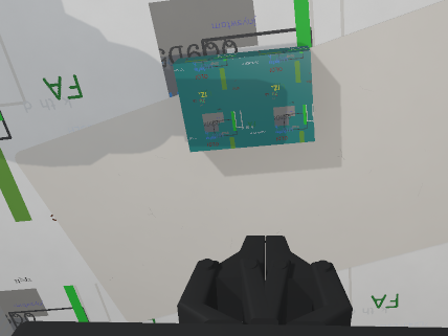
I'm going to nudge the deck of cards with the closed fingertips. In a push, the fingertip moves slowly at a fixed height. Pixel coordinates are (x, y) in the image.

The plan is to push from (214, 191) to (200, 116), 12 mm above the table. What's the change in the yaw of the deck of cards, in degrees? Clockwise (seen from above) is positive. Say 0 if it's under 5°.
29
